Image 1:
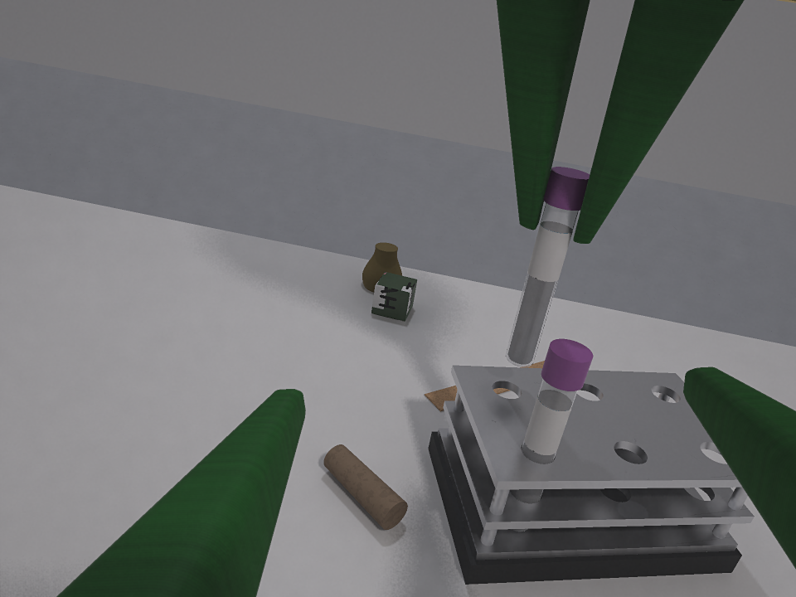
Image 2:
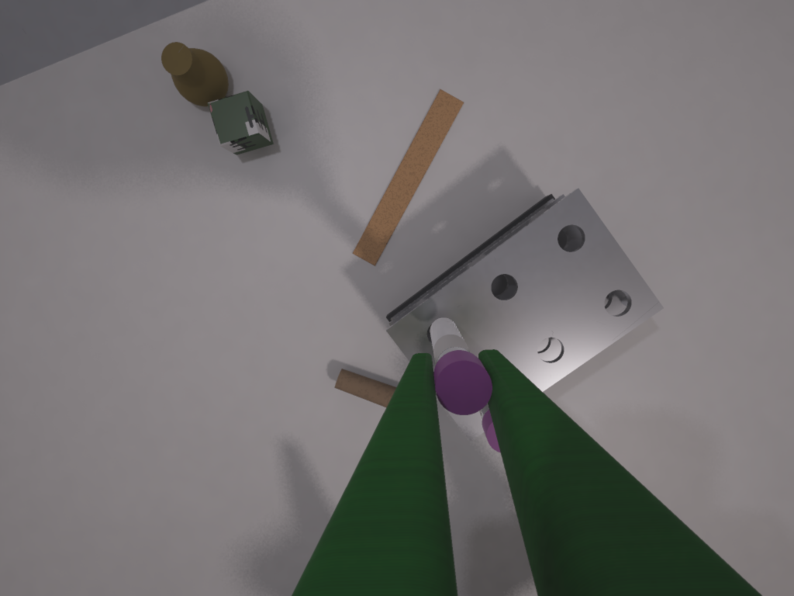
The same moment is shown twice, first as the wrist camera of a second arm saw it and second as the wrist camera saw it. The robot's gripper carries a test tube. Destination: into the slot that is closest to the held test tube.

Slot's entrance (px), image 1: [506, 389]
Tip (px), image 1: [519, 359]
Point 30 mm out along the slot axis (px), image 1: [523, 330]
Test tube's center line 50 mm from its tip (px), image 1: [549, 252]
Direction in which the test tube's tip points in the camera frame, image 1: [-0.15, 0.88, 0.46]
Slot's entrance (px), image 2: [439, 334]
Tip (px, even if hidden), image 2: [443, 330]
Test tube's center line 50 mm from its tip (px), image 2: [453, 357]
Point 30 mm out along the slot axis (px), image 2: [444, 347]
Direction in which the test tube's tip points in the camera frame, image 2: [0.05, -0.11, 0.99]
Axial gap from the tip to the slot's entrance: 13.6 mm
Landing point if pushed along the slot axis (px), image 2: [441, 325]
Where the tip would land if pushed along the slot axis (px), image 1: [511, 385]
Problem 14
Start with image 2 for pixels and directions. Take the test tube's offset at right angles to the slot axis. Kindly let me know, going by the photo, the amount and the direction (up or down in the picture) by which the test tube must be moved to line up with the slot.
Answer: Down, 4.3 mm
